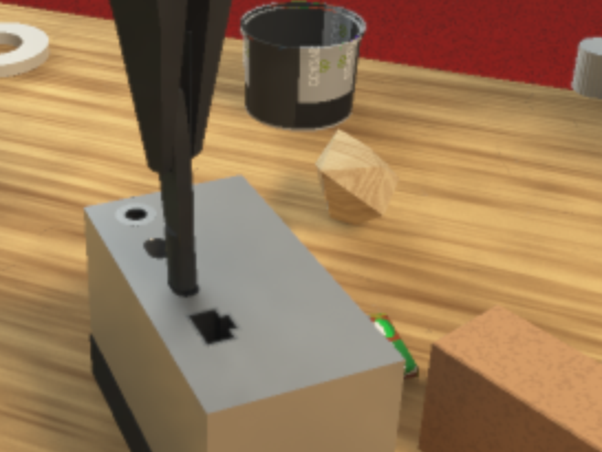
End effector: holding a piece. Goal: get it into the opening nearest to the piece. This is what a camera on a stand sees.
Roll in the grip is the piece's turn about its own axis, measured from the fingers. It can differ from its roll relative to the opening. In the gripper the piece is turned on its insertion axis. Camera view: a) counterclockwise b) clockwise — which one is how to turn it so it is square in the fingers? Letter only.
a
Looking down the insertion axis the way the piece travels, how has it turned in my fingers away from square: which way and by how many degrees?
Clockwise, 26 degrees
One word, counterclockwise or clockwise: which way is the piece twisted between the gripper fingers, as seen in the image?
clockwise
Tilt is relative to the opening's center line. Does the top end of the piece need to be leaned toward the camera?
Yes
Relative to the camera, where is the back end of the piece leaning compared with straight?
Away from the camera
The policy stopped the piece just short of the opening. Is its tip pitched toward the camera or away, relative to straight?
Its tip is pitched toward the camera.
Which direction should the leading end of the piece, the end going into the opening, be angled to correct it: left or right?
left
